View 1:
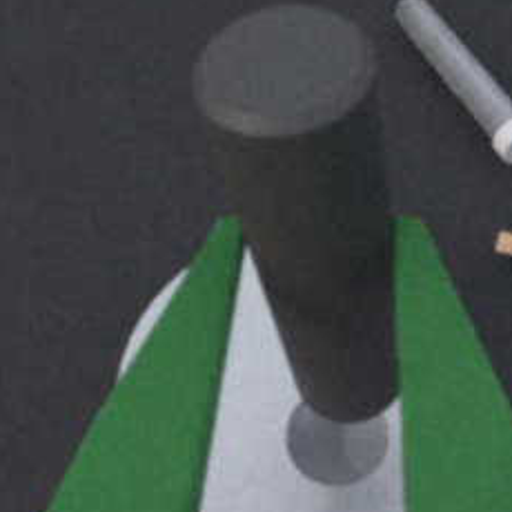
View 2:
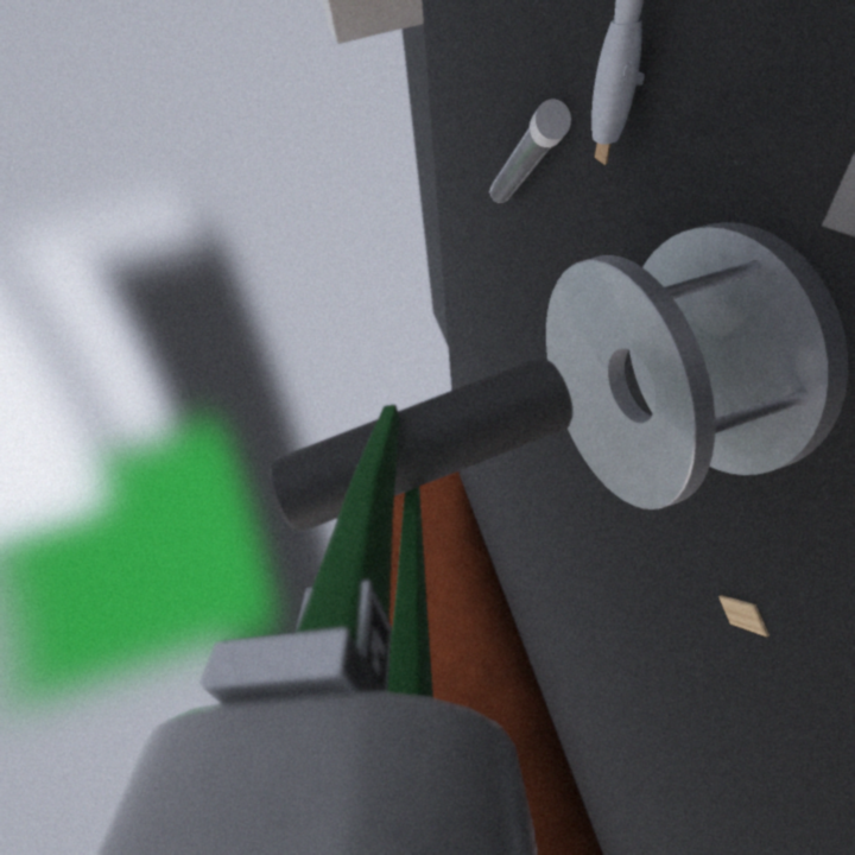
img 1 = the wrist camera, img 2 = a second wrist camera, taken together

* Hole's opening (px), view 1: [337, 433]
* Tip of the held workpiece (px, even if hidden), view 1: [351, 372]
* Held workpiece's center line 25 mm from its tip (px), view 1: [340, 325]
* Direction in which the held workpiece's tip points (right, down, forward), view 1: [0.08, 0.62, 0.78]
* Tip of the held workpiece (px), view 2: [556, 391]
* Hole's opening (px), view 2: [629, 386]
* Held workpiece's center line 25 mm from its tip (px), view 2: [495, 414]
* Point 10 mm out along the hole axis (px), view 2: [605, 393]
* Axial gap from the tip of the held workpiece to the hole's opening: 27.4 mm
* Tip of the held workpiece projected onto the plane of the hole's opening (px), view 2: [622, 370]
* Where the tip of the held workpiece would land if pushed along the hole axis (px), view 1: [352, 415]
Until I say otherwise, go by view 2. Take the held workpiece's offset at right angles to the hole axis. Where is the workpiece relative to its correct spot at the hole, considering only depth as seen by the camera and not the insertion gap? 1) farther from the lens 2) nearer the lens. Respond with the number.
1
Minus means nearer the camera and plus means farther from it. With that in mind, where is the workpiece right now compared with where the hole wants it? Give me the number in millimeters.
+1.5 mm
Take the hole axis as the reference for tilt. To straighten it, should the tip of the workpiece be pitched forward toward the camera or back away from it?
The tip should be pitched back away from the camera.
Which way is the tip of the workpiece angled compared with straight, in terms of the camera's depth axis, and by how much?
Toward the camera, 3°
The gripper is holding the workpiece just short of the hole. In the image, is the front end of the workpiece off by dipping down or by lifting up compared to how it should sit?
up
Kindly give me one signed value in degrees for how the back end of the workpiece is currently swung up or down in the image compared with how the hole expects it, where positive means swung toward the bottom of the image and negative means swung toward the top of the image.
+4°
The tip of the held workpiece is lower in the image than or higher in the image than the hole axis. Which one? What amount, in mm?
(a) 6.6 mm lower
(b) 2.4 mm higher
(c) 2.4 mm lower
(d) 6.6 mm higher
d
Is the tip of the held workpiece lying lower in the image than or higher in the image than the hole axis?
Higher
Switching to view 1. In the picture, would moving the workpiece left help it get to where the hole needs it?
Yes
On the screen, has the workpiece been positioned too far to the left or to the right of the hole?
It has been positioned too far to the right.
